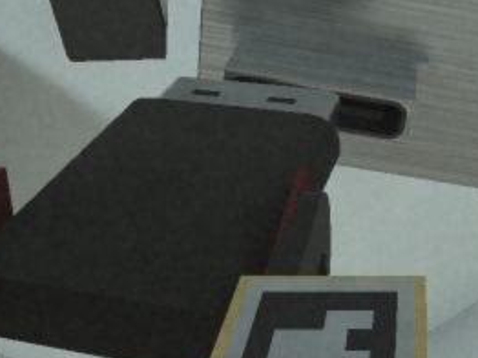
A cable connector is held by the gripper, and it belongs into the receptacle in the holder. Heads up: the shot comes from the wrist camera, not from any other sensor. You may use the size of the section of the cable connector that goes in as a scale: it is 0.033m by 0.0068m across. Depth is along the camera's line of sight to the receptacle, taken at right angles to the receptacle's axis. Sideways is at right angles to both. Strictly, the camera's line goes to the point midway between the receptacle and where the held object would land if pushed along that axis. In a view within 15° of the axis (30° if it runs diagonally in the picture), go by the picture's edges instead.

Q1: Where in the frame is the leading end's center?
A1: (256, 97)

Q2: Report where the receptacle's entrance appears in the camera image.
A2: (316, 108)

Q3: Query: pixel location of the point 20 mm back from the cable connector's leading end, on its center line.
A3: (201, 172)

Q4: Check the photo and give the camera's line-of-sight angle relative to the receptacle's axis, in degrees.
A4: 38

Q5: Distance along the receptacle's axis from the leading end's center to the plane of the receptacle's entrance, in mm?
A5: 4.7 mm

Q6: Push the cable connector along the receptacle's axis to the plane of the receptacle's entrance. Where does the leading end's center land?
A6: (263, 83)

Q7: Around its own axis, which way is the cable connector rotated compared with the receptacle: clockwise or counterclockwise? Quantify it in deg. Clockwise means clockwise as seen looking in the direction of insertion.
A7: 12° counterclockwise

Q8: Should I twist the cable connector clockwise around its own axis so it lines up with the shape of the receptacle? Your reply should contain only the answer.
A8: Yes

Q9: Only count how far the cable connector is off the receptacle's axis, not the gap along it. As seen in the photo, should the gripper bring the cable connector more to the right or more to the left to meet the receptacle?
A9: It should bring it more to the right.

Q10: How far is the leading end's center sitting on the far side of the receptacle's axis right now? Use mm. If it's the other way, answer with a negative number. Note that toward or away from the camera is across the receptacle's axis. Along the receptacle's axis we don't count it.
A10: -1.6

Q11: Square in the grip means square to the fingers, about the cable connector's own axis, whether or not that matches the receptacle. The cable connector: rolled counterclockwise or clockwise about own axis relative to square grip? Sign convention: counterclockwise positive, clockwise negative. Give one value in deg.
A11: +1

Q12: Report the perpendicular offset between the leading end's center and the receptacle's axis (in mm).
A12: 11.6
